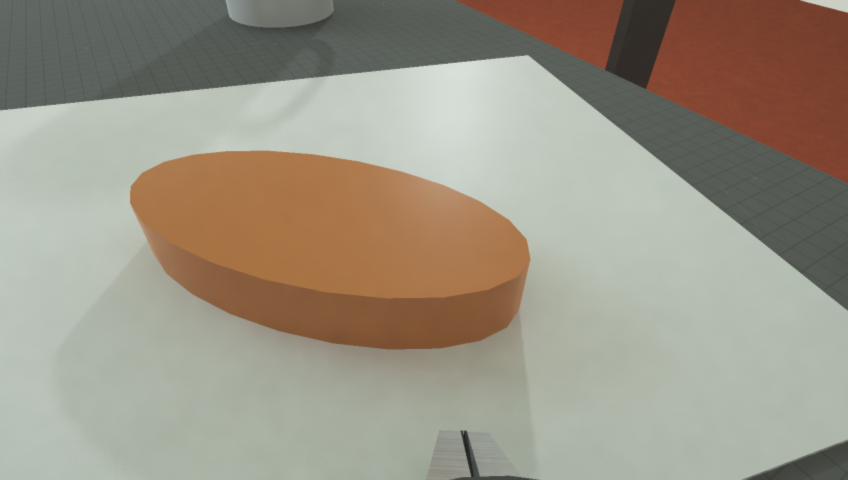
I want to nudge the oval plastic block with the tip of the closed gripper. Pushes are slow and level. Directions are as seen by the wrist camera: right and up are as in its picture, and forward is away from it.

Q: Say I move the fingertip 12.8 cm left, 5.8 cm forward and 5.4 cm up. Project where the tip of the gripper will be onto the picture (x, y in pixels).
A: (109, 236)

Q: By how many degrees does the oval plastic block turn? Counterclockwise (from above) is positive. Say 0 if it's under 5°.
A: 0
